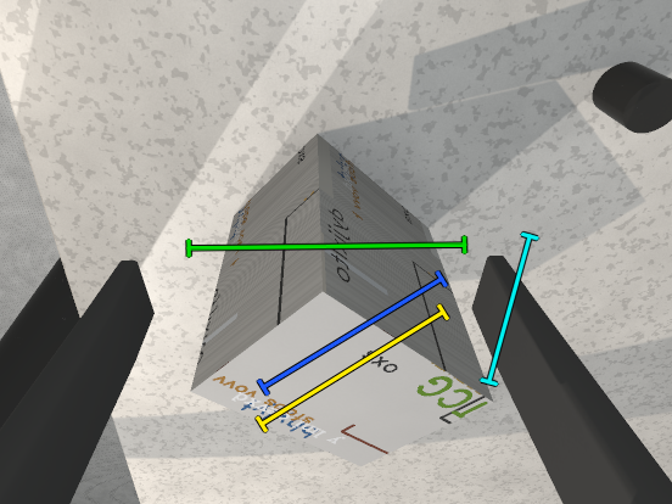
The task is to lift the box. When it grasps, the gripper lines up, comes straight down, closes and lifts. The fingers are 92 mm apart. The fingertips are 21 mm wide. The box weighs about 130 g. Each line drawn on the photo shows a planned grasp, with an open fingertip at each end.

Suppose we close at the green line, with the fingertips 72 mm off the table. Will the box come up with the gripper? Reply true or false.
false
